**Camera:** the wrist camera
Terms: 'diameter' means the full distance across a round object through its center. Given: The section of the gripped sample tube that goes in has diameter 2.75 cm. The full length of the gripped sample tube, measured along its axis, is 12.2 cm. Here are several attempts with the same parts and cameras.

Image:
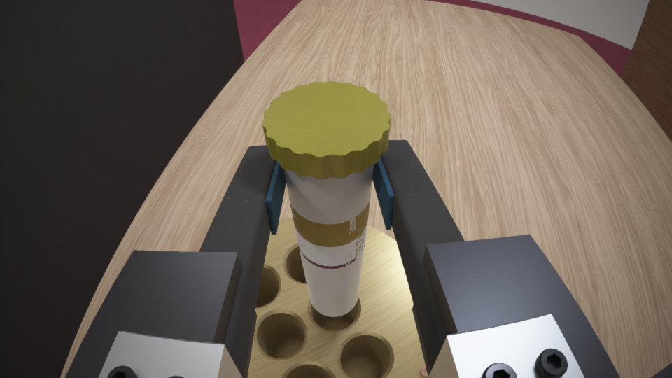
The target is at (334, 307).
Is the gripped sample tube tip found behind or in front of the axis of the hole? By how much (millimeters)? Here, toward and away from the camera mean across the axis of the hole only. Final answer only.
0.0 mm
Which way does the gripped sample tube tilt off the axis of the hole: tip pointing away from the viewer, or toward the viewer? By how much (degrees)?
0°

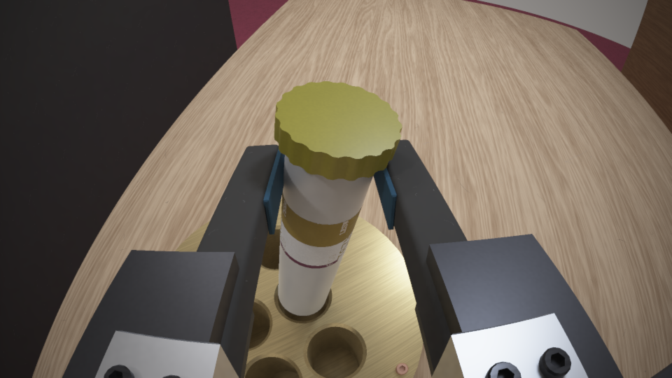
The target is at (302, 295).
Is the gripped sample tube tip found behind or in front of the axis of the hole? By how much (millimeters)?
0.0 mm
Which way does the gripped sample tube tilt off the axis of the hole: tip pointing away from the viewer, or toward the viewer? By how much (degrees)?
3° away

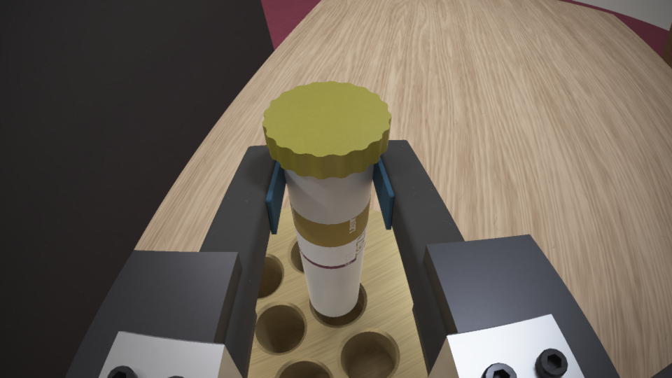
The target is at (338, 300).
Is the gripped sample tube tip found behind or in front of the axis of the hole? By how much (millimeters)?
2.4 mm behind

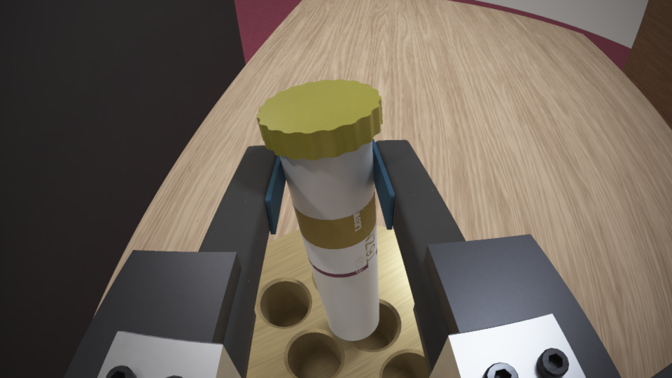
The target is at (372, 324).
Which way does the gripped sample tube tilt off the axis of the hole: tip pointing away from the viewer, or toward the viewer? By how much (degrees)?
7° toward

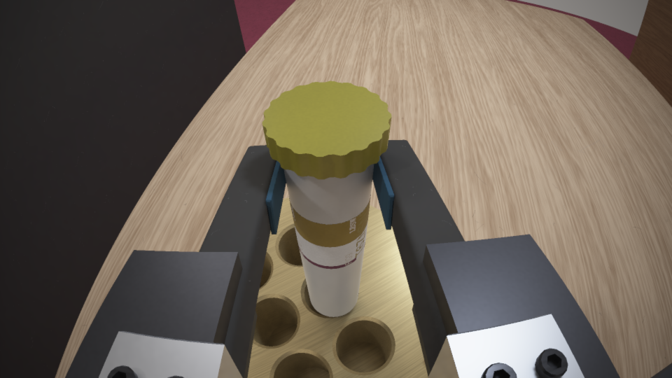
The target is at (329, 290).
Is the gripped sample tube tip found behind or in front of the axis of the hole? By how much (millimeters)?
3.7 mm in front

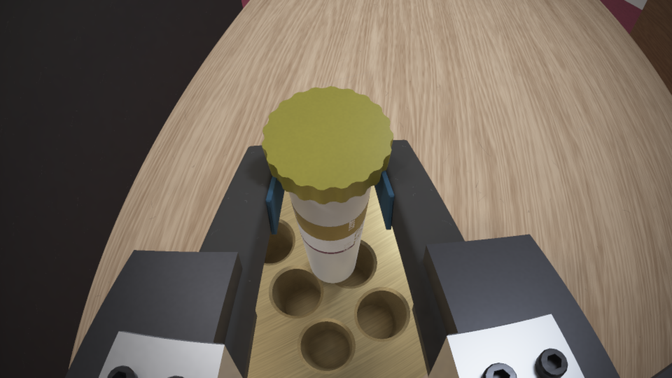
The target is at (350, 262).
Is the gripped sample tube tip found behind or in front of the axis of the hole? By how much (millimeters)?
1.4 mm in front
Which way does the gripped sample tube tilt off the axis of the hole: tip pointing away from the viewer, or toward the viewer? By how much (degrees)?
2° away

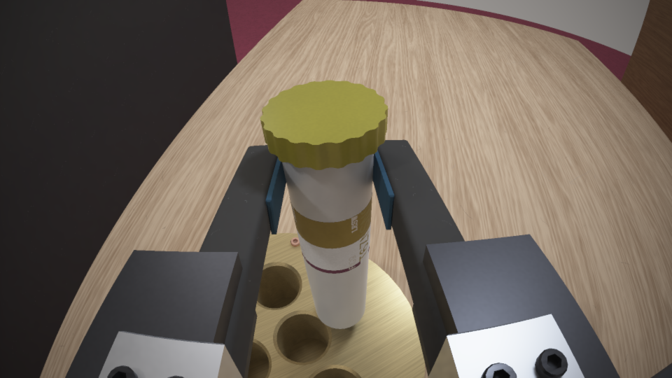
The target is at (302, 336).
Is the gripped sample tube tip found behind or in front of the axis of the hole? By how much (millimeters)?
10.9 mm behind
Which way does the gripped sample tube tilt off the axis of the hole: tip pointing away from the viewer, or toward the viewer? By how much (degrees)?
3° toward

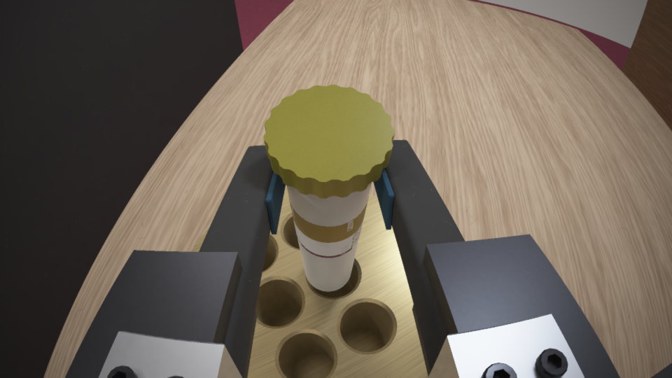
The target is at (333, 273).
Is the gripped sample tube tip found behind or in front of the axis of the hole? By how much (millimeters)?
1.4 mm behind
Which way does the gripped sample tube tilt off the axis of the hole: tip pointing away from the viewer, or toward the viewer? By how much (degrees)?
10° away
